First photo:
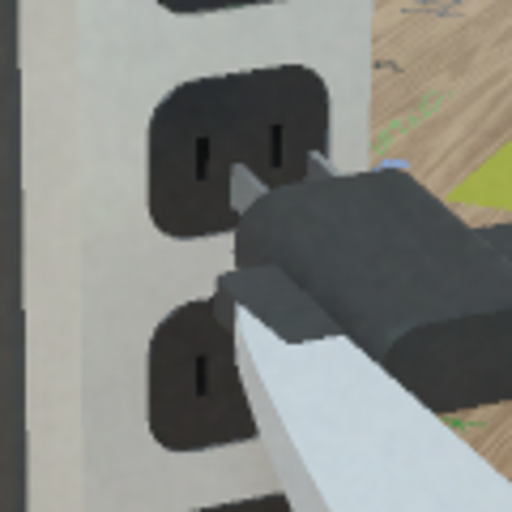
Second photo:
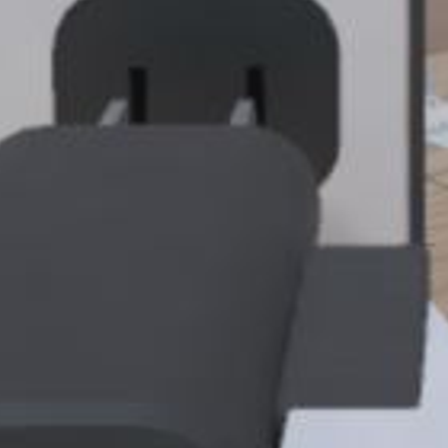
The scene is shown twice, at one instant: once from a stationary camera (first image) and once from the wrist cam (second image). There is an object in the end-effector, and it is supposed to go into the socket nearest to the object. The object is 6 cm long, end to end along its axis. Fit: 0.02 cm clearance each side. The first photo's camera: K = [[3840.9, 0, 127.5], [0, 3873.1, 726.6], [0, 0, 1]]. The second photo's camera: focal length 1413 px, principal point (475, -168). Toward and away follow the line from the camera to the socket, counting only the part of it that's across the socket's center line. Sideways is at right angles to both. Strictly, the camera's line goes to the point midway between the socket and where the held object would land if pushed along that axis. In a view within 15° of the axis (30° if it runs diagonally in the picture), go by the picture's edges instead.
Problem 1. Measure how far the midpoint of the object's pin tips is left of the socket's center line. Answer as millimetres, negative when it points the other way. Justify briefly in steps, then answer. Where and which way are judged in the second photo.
Leading end at (184, 128), socket at (197, 97)
Gap along the axis ≈ 9.8 mm
Pushed straight in, it lands at (200, 103)
Its miss has a component of 3.4 px right
Scale that way ≈ 9.24 px/mm
Offset = 3.4 / 9.24 = 0.4 mm
So: -0.4

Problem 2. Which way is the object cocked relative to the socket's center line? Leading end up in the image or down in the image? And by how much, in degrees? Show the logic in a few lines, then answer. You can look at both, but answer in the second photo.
Leading end at (184, 128)
50 mm back along its center line: (48, 429)
If it were straight, that would be at (53, 341)
The difference has a component of 90.6 px down in the image
At about 14.45 px/mm, that's 90.6 / 14.45 = 6.3 mm
Its rear end leans asin(6.3 / 50) = 7° that way, so its leading end points up in the image
So: Up, 7 deg

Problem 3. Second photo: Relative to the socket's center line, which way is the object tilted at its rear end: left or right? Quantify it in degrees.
Left, 1 deg

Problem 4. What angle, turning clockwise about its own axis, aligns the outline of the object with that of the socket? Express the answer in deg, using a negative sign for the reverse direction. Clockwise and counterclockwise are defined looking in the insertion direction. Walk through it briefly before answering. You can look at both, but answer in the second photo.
Across its leading end, its midline runs from (114, 128) to (254, 128)
Matched to the socket, that would run from (114, 128) to (254, 128)
So it's rolled about 0°
So: 0

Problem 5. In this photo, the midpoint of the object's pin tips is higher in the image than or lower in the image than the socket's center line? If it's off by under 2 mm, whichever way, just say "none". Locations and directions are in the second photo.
none

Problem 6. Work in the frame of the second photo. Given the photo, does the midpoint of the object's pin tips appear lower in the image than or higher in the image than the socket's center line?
Lower
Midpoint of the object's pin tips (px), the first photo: (272, 176)
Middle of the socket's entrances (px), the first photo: (239, 152)
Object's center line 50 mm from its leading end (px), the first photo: (435, 327)
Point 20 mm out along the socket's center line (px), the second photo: (162, 152)
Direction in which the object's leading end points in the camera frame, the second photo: [-0.02, -0.20, 0.98]
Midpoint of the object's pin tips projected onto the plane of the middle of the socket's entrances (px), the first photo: (241, 156)

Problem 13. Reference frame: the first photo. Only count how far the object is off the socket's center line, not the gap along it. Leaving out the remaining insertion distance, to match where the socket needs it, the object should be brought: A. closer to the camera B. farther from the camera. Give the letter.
A

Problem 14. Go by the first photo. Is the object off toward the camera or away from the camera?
away from the camera
